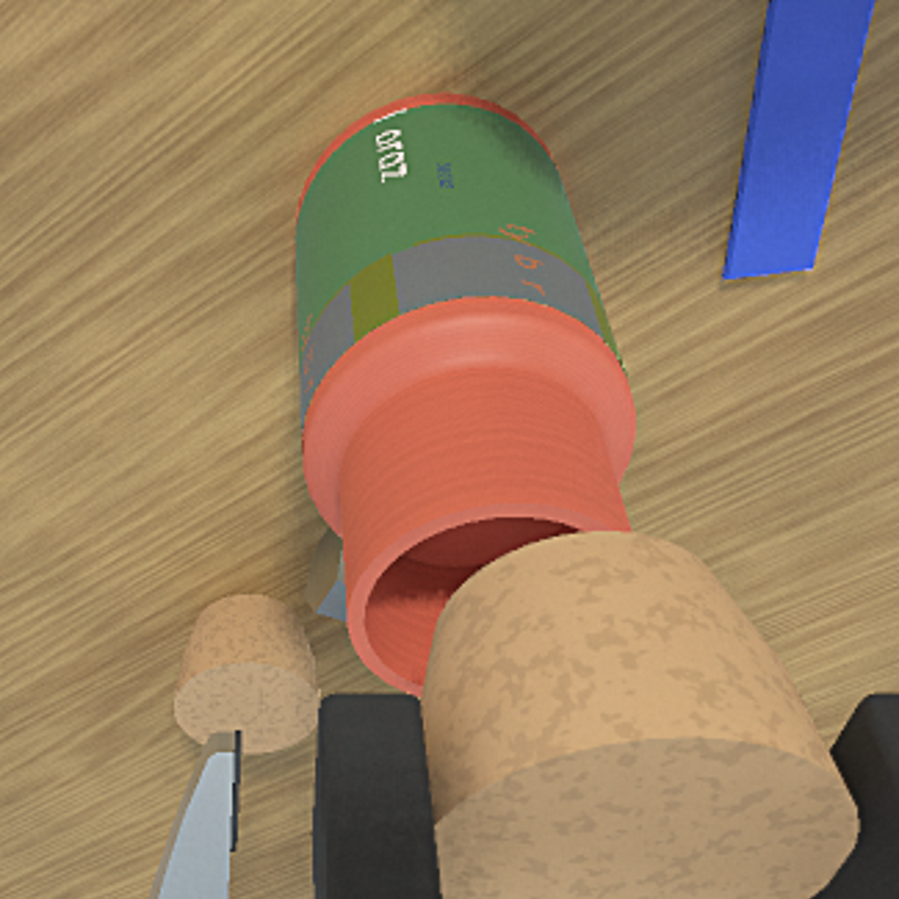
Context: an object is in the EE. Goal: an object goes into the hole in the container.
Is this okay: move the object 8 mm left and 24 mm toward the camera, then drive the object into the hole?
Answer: Not yet. That move goes the wrong way. Shift the object 8 mm left and 24 mm away from the camera. Then guide it straight in.
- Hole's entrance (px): (494, 613)
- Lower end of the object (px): (575, 635)
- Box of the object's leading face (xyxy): [433, 531, 722, 721]
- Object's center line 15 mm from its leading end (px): (605, 767)
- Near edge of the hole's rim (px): (473, 521)
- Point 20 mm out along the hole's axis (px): (517, 743)
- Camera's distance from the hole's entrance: 14.8 cm
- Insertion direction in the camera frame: [0.00, -0.76, 0.65]
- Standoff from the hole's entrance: 26 mm
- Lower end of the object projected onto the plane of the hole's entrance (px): (533, 452)
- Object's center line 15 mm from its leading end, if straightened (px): (605, 767)
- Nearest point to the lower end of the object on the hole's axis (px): (525, 790)
